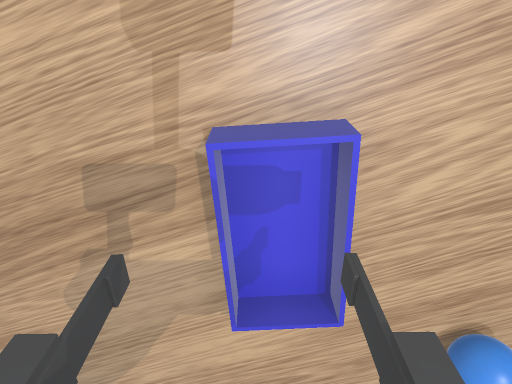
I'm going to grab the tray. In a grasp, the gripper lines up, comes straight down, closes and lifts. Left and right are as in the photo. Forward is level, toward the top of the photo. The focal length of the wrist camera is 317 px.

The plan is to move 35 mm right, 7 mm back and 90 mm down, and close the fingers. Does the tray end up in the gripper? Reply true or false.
false

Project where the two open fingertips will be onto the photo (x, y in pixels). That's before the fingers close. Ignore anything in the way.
(223, 190) and (359, 190)

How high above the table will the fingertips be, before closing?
6 mm

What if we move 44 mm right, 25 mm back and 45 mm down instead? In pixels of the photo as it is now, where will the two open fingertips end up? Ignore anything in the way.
(233, 251) and (391, 250)

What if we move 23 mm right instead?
(178, 267) and (393, 266)

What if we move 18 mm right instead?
(168, 267) and (383, 266)

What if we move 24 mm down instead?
(144, 236) and (330, 235)
